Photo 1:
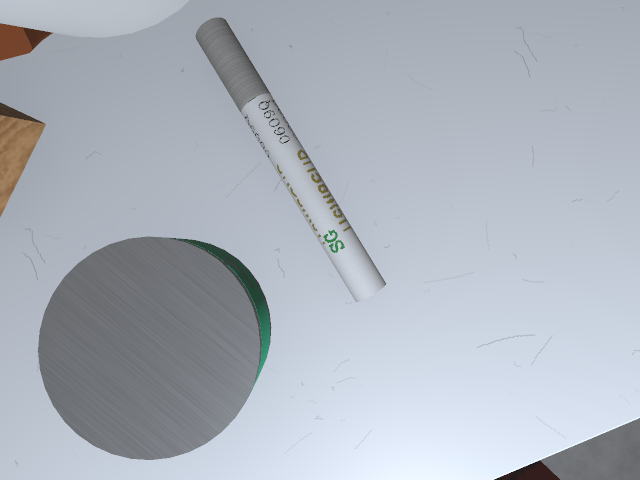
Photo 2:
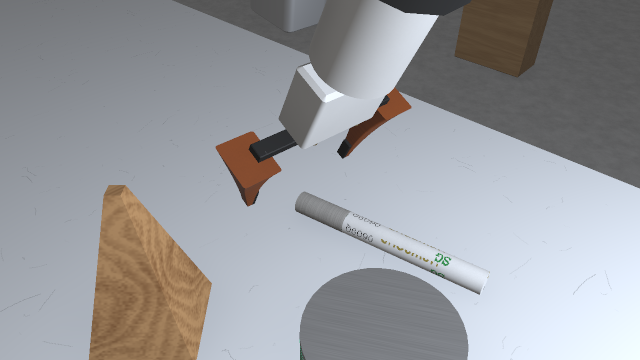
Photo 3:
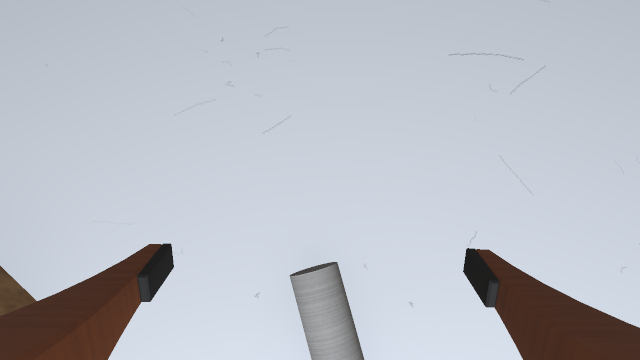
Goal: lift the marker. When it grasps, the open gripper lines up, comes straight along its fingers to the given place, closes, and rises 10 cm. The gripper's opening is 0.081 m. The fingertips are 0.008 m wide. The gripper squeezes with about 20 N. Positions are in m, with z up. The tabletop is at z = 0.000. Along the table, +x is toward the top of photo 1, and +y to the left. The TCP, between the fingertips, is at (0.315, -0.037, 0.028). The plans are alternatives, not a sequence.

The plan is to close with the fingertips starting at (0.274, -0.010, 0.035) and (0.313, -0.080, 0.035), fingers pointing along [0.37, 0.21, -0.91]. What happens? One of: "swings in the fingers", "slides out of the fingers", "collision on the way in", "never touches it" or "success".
never touches it

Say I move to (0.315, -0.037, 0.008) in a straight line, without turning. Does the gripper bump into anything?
No.

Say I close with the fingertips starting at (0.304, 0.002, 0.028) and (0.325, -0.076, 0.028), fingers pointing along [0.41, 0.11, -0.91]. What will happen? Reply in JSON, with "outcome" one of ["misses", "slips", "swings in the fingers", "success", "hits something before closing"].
{"outcome": "misses"}

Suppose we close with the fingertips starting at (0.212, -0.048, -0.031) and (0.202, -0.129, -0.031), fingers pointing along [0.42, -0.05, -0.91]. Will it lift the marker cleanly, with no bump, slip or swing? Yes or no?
No

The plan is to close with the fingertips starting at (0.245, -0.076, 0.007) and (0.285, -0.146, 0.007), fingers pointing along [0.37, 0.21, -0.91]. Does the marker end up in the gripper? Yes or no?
No

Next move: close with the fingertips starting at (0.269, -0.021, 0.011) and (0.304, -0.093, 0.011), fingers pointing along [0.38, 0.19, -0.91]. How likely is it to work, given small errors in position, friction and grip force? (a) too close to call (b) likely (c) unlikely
a
